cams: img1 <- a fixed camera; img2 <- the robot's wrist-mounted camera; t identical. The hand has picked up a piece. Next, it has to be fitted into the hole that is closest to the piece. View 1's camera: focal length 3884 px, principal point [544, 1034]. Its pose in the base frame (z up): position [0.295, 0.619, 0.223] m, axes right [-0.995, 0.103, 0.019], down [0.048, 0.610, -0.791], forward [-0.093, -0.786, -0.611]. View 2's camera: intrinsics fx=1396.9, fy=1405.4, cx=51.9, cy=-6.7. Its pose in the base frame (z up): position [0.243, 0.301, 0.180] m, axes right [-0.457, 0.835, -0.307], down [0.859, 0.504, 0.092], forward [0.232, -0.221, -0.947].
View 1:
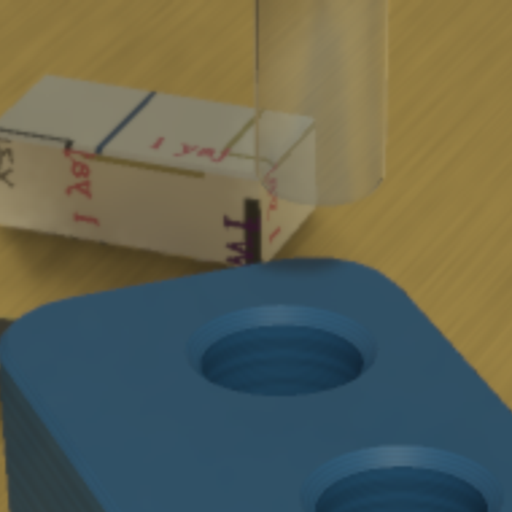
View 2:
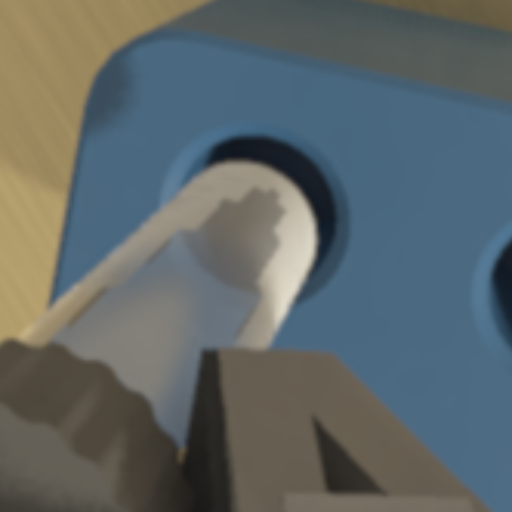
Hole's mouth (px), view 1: [281, 349]
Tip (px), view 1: [320, 180]
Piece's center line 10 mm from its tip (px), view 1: [321, 74]
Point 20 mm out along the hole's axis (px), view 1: [276, 147]
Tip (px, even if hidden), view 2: [244, 232]
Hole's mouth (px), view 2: [253, 217]
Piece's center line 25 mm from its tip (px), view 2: [174, 321]
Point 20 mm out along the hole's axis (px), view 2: [210, 279]
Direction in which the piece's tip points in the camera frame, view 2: [0.31, -0.06, 0.95]
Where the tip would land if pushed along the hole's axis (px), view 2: [276, 185]
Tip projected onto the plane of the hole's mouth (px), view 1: [322, 350]
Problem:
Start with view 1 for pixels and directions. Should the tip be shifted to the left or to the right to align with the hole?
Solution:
Left
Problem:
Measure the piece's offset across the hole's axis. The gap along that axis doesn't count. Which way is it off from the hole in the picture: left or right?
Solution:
Right
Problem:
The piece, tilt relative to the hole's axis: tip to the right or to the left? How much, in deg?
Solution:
Left, 1°
